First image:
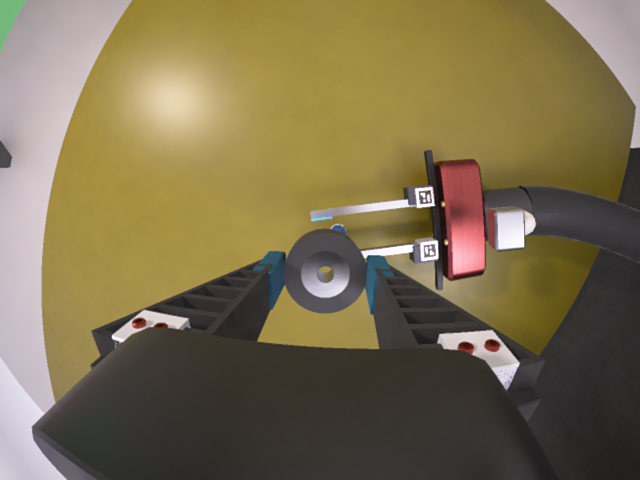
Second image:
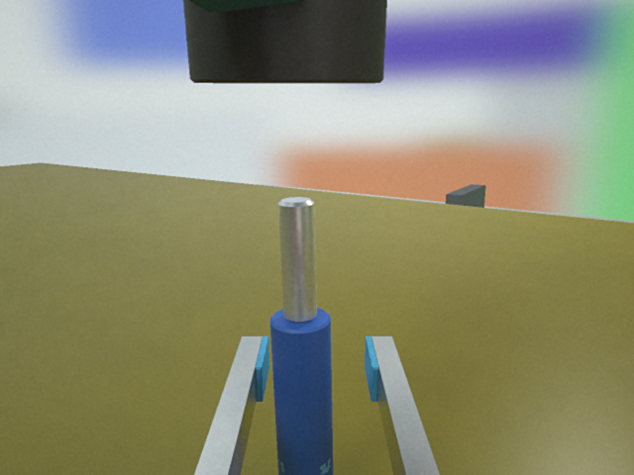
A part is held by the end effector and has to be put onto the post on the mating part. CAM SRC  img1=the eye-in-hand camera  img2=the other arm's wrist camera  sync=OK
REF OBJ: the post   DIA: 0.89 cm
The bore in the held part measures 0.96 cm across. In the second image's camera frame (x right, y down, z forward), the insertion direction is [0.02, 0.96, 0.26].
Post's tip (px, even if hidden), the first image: (337, 251)
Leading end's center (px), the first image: (324, 265)
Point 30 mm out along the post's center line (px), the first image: (337, 262)
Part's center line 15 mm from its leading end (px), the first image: (325, 271)
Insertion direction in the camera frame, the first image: [0.07, -0.17, 0.98]
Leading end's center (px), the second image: (287, 82)
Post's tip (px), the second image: (296, 199)
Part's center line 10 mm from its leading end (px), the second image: (287, 38)
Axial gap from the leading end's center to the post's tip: 27.9 mm
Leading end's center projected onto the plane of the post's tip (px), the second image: (292, 194)
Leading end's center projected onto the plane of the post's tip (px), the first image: (326, 254)
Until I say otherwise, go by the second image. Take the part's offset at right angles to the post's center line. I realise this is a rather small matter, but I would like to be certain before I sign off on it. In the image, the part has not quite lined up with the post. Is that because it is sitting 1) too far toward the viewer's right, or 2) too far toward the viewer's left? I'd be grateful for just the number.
2
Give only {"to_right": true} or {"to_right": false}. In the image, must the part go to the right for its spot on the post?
{"to_right": true}
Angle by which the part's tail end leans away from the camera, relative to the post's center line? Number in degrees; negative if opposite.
-4
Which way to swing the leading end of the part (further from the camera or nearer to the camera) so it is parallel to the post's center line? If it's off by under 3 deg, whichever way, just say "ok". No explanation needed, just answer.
Nearer
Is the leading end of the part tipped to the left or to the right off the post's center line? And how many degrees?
1 deg left
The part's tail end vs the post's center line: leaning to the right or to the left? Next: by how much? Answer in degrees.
1 deg right
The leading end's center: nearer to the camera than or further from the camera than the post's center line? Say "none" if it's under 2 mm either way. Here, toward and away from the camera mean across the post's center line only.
Further
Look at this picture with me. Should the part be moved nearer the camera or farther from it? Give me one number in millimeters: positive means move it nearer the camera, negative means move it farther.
+8.3 mm
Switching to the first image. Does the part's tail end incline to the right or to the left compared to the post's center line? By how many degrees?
4 deg right
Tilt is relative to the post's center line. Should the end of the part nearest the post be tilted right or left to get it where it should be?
right
